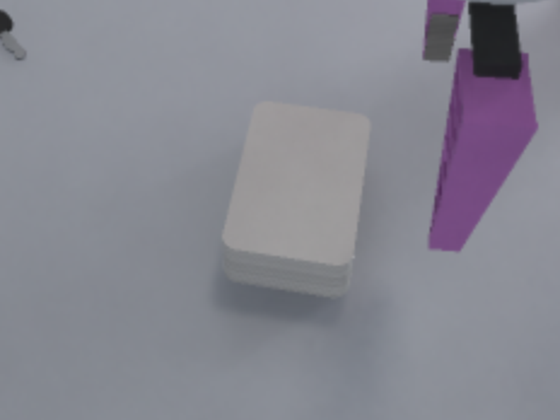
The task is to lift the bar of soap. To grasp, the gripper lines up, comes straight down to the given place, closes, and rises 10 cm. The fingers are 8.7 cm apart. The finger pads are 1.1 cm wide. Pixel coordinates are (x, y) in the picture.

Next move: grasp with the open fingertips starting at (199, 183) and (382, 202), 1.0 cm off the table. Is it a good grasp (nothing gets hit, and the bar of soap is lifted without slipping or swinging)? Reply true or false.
true
